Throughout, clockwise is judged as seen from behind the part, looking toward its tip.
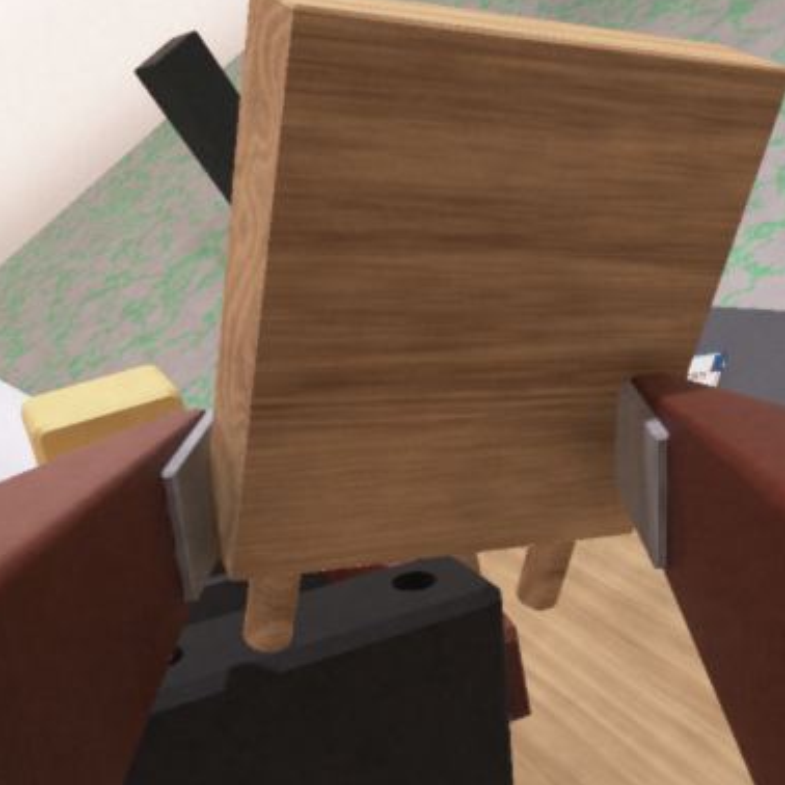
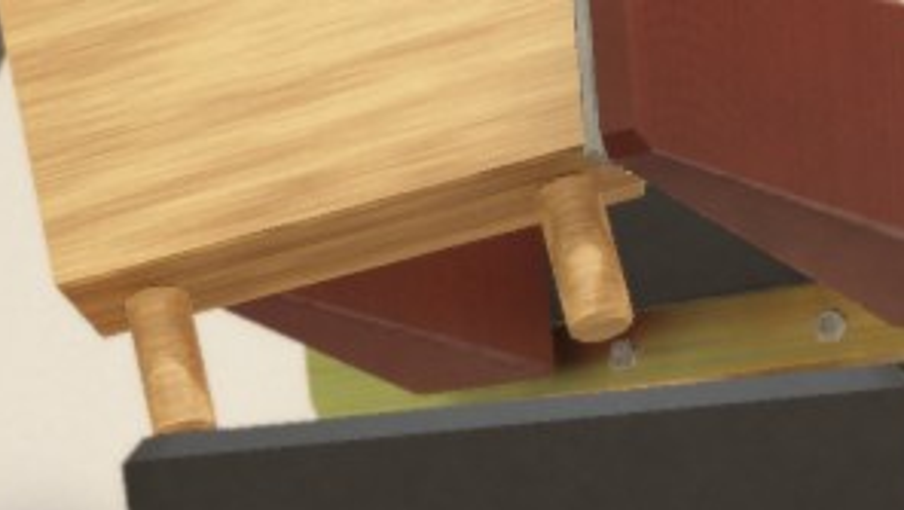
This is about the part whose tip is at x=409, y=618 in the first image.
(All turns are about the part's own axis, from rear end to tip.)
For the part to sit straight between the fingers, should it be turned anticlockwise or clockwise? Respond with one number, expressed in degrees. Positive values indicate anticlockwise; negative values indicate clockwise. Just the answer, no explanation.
-24
